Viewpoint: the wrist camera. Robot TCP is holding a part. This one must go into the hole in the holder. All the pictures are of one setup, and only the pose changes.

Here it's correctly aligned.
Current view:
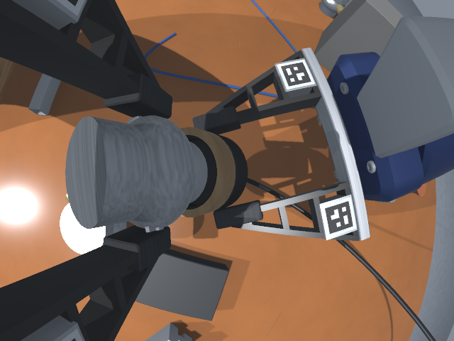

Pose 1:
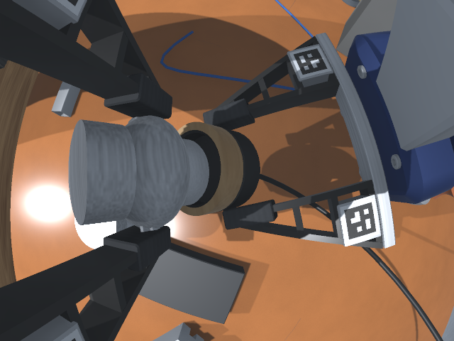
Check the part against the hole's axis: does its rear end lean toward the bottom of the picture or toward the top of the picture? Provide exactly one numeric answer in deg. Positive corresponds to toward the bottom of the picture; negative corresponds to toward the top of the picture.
0

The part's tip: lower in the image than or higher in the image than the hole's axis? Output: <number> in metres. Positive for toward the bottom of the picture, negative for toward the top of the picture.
0.0014

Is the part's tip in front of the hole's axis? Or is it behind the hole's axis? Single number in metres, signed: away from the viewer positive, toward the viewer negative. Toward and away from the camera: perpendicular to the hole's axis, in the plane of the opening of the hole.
0.0015

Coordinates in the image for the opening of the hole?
[190, 168]

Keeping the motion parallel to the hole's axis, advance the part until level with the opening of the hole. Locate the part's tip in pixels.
[188, 172]

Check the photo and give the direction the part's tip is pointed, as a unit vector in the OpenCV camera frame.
[0.61, 0.00, 0.79]

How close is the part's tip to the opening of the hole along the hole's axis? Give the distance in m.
0.0009 m

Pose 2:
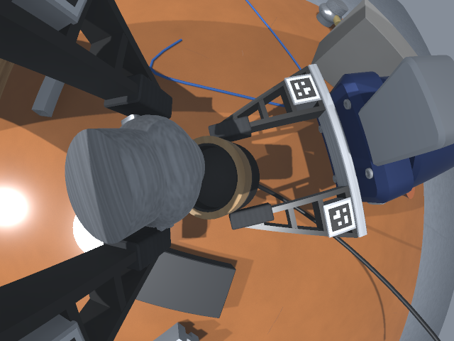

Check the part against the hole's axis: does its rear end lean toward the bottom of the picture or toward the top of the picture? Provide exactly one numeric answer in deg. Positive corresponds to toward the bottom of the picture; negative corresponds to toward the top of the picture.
10

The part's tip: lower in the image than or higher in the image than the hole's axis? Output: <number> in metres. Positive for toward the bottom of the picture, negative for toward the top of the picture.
-0.0053

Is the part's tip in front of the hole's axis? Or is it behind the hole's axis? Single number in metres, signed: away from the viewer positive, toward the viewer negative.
0.0066

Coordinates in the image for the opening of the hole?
[205, 177]

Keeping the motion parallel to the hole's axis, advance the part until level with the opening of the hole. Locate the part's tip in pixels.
[193, 165]

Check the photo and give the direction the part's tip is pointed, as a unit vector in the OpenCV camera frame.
[0.30, -0.16, 0.94]

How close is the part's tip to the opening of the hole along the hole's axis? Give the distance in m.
0.0114 m

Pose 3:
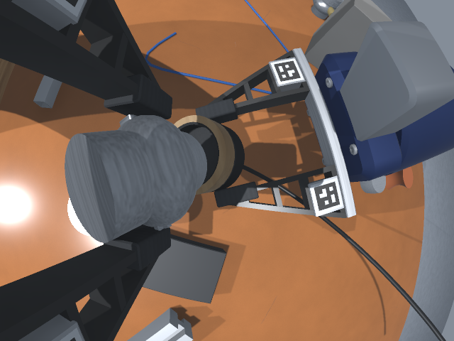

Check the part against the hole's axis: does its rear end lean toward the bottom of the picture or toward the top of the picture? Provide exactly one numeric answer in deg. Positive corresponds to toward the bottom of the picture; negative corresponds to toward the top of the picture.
11

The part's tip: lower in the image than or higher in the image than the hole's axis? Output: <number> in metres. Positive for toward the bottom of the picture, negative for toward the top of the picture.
0.0039

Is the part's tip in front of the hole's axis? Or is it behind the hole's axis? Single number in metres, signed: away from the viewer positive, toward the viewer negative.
-0.0045

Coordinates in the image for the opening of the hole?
[189, 154]

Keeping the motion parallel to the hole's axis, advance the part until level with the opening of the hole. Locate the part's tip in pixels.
[196, 163]

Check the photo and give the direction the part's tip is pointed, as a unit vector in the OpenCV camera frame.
[0.43, -0.19, 0.88]

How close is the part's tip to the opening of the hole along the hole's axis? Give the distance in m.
0.0115 m

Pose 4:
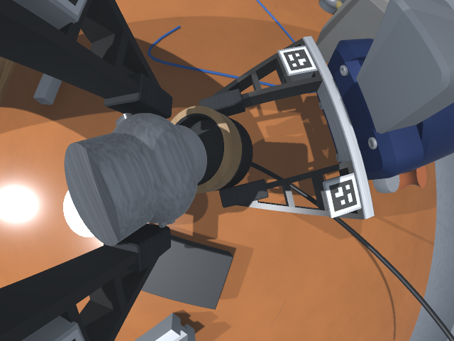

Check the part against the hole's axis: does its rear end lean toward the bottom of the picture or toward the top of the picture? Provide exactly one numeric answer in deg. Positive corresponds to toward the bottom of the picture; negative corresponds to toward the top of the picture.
17

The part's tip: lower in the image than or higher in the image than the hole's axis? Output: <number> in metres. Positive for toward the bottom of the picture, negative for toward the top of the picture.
0.0034

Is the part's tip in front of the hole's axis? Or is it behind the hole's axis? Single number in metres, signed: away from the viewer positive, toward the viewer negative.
0.0012

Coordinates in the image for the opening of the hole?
[191, 149]

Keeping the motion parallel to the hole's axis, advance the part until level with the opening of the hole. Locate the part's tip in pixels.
[188, 156]

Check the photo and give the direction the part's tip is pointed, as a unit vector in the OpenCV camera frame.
[0.43, -0.30, 0.85]

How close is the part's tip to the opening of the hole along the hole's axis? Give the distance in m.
0.0049 m

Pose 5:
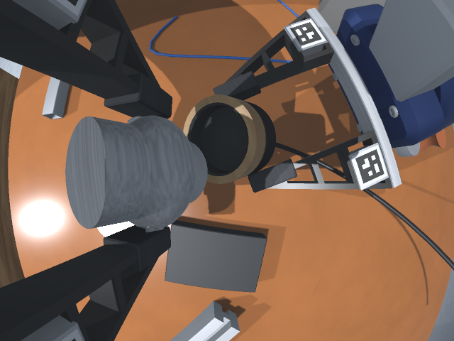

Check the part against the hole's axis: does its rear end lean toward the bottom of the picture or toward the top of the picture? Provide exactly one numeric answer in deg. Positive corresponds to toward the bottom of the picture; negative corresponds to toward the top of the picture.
-8

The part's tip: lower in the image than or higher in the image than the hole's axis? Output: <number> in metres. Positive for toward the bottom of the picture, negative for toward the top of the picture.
0.0114

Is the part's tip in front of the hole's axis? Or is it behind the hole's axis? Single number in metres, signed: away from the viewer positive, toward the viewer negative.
0.0106

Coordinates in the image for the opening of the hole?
[215, 139]

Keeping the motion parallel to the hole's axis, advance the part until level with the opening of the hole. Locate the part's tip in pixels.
[199, 168]

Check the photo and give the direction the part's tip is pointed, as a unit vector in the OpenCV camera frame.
[0.46, 0.00, 0.89]

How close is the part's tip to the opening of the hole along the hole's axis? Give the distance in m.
0.0110 m

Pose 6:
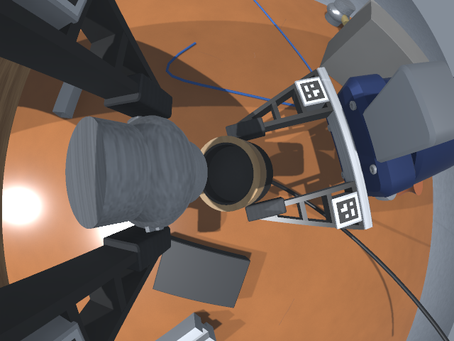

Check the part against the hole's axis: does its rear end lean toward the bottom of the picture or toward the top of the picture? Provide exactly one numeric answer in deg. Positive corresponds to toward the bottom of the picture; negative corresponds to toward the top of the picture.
0

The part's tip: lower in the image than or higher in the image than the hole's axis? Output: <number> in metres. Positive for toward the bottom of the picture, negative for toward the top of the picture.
-0.0009

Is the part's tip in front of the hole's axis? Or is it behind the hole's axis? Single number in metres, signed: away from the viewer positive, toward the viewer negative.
0.0061

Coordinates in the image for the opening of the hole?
[224, 173]

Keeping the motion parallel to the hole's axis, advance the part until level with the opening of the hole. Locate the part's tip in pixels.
[213, 172]

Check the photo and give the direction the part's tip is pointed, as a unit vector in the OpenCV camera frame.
[0.46, 0.00, 0.89]

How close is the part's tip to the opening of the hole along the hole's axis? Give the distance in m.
0.0243 m

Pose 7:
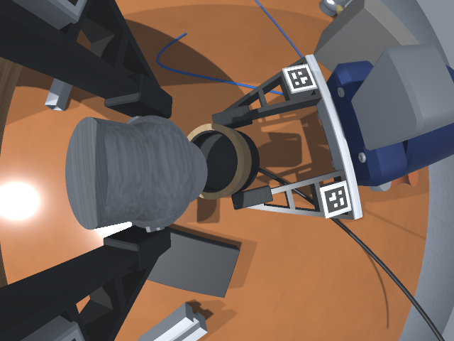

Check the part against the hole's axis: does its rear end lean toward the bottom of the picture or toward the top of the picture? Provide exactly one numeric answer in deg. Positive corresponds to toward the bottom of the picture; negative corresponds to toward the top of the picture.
-2

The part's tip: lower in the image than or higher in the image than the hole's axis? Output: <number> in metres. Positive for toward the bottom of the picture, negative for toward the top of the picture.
0.0042

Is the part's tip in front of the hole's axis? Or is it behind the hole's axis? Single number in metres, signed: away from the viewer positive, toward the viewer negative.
0.0001

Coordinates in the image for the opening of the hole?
[208, 161]

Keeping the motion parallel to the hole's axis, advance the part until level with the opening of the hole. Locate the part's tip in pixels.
[208, 170]

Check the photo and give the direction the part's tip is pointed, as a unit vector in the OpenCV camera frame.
[0.45, 0.00, 0.89]

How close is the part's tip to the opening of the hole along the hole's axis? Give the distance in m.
0.0204 m
